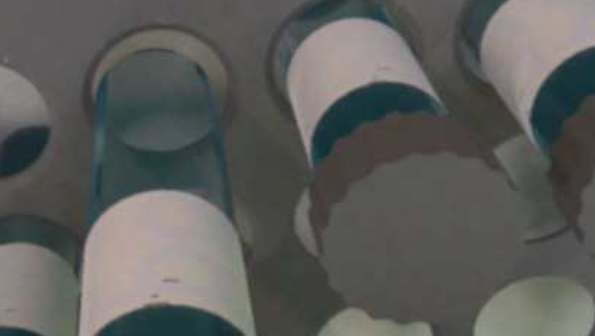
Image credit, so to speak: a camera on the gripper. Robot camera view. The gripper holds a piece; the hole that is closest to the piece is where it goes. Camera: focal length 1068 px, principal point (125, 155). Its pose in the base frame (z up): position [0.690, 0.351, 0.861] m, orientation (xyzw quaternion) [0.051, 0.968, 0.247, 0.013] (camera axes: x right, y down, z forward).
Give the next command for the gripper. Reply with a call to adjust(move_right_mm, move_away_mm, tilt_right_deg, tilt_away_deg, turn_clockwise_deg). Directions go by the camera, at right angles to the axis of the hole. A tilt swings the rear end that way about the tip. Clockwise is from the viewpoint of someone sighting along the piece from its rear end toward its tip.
adjust(0.7, -0.3, 0, 0, 0)
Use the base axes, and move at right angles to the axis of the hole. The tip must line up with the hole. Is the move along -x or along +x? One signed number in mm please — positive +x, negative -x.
-0.7
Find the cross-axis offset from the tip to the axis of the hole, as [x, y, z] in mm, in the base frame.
[-0.7, -0.2, 0.0]
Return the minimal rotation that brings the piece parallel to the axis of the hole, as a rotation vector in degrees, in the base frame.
[0, 0, 0]
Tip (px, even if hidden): (154, 100)
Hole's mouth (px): (160, 97)
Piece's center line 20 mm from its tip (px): (158, 182)
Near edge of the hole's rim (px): (156, 33)
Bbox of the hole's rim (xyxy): [91, 33, 229, 157]
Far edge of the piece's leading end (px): (157, 147)
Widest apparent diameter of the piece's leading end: 108 px
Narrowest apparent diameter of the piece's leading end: 97 px
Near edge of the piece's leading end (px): (151, 50)
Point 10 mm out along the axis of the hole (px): (163, 135)
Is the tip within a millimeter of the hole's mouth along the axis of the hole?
Yes
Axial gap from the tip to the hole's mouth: 0.2 mm
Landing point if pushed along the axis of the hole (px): (154, 99)
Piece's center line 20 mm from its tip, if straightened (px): (159, 182)
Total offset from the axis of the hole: 0.8 mm
